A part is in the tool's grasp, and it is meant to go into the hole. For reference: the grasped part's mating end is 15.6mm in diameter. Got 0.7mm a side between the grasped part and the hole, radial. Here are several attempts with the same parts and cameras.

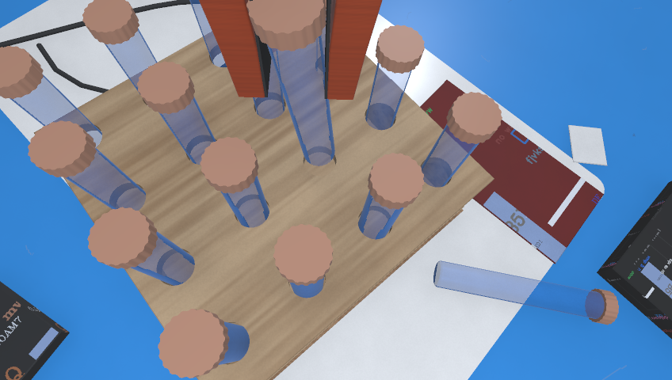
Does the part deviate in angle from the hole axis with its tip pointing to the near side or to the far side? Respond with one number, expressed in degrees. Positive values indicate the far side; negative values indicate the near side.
+5
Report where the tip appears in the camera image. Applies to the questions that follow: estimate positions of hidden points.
(319, 151)
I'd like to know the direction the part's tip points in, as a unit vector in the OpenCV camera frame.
[0.04, 0.28, 0.96]

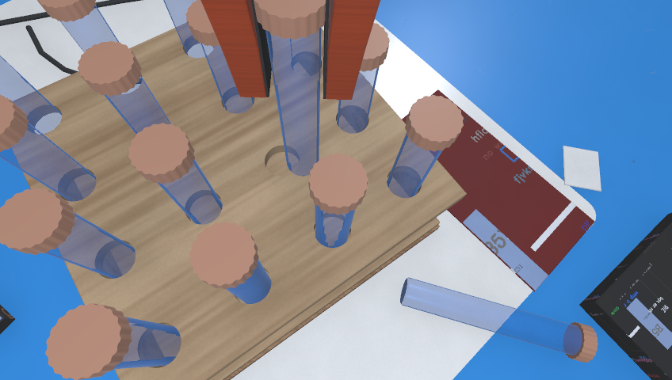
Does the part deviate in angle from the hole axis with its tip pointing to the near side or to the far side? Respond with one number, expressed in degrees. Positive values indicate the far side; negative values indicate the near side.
+1
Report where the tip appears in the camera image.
(302, 162)
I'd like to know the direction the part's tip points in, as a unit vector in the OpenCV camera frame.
[-0.05, 0.36, 0.93]

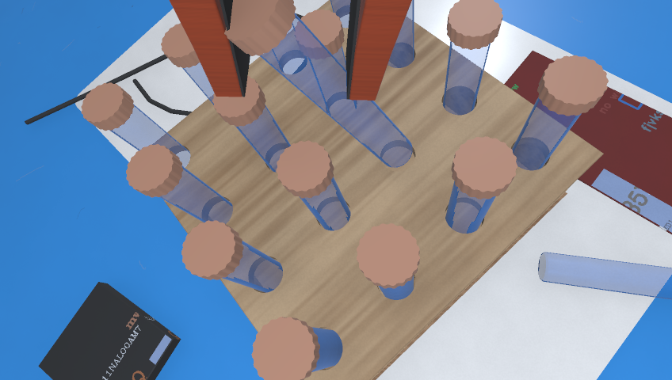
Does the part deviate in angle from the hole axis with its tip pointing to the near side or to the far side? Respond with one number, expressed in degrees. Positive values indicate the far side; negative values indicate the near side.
0
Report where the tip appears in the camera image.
(397, 152)
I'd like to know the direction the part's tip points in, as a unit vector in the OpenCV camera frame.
[0.51, 0.30, 0.81]

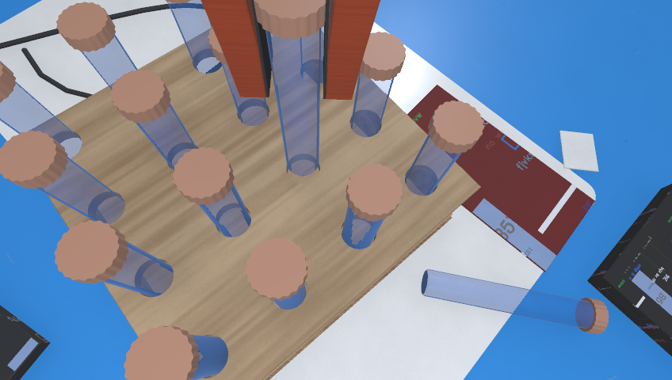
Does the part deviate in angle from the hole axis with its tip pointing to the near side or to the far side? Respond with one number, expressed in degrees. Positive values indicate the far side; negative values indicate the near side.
0
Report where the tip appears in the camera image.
(302, 162)
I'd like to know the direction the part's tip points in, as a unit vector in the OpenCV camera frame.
[-0.05, 0.36, 0.93]

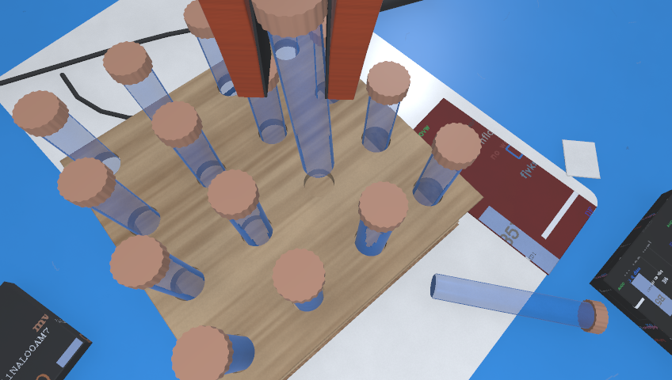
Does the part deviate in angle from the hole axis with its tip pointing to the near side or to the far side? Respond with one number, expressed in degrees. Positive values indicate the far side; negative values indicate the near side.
-1
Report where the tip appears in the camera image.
(318, 163)
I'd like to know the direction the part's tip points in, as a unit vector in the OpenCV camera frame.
[0.03, 0.38, 0.93]
